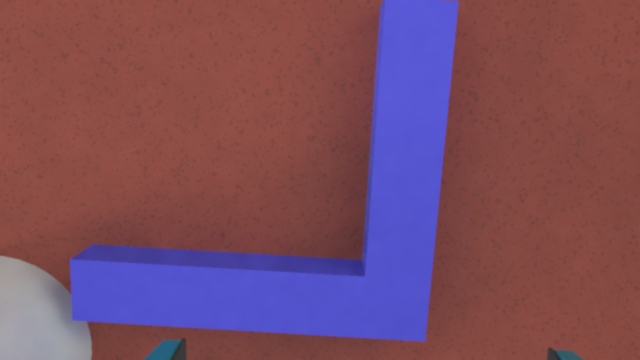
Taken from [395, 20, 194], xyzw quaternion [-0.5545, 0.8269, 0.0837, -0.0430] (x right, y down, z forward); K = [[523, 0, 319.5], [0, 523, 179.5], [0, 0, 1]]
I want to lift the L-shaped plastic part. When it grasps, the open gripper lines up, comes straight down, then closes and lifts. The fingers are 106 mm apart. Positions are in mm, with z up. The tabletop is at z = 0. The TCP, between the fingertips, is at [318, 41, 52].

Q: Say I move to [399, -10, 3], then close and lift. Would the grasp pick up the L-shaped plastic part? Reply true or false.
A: true
